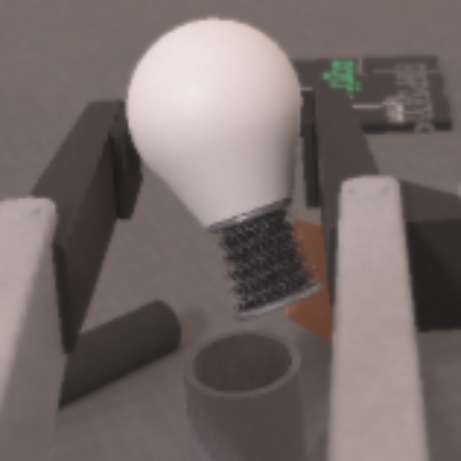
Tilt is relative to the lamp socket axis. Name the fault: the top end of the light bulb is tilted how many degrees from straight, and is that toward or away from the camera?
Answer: 25 degrees away from the camera
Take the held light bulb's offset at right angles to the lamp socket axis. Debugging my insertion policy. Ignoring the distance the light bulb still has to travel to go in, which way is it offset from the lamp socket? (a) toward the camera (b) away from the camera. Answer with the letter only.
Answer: a
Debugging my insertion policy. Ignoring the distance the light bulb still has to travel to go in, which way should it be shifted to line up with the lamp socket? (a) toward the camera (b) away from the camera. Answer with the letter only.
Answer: b
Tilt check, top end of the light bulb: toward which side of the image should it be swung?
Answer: Right
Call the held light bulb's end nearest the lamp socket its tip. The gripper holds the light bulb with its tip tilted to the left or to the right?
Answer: The tip is tilted to the right.
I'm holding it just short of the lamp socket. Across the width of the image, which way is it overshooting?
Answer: To the right.
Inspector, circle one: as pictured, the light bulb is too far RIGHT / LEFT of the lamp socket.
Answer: Right
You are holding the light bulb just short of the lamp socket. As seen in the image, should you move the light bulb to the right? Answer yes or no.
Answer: No
